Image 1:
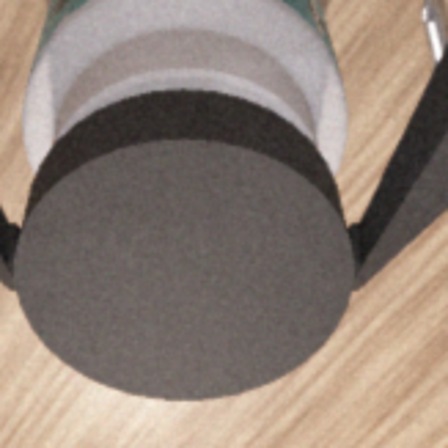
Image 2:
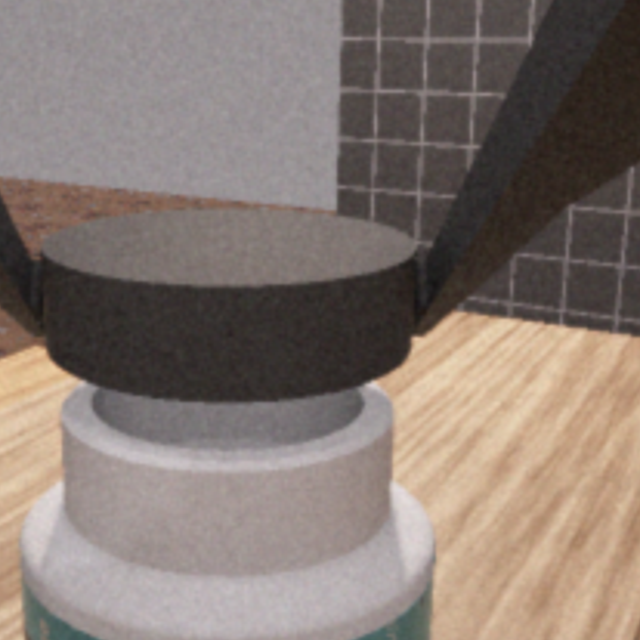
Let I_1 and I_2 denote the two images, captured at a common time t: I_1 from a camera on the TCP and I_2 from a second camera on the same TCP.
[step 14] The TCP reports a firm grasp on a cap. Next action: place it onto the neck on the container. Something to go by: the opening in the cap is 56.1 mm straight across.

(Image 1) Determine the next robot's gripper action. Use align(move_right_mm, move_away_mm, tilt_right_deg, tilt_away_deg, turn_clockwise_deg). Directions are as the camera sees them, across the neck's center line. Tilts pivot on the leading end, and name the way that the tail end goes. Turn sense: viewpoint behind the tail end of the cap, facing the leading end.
align(0.2, -0.2, 0, 0, 0)
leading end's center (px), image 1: [184, 228]
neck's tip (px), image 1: [185, 197]
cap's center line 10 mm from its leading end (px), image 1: [184, 261]
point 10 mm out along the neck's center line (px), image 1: [185, 228]
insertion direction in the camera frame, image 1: [0.00, -0.63, 0.78]
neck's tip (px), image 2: [227, 396]
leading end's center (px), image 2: [228, 340]
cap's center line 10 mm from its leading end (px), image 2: [228, 280]
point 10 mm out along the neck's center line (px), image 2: [227, 339]
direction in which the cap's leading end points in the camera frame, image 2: [0.00, 0.97, 0.26]
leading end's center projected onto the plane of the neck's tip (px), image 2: [228, 396]
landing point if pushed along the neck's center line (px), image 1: [184, 198]

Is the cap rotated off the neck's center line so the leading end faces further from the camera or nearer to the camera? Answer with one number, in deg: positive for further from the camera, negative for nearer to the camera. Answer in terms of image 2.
0
